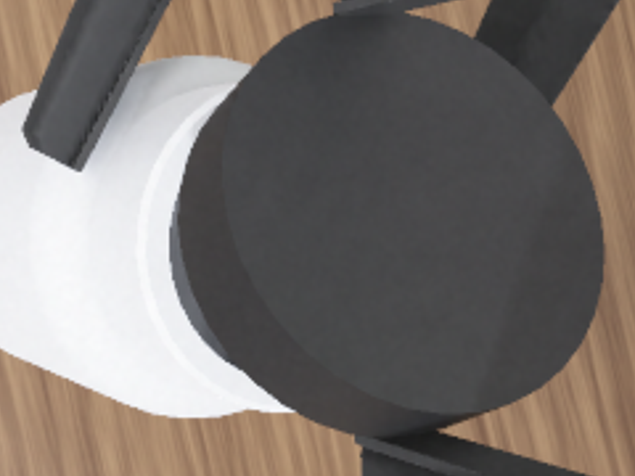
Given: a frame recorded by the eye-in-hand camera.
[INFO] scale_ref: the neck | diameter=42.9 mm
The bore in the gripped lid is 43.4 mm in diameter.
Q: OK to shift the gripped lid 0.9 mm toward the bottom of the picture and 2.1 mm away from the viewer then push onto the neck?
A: No. That move goes the wrong way. Swing the gripped lid's tail end 20° toward the bottom of the picture and 3° away from the viewer, pivoting on its leading end. Shift the gripped lid 0.9 mm toward the bottom of the picture and 2.1 mm toward the viewer. Then guide it straight on.
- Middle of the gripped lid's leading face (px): (362, 240)
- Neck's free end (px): (297, 243)
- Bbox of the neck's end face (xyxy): [146, 81, 434, 407]
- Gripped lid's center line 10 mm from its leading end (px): (403, 211)
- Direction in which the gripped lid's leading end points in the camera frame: [-0.32, 0.39, 0.86]
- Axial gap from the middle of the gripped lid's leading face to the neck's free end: 12.4 mm
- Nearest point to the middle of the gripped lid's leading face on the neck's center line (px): (346, 247)
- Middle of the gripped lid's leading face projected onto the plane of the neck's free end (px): (312, 236)
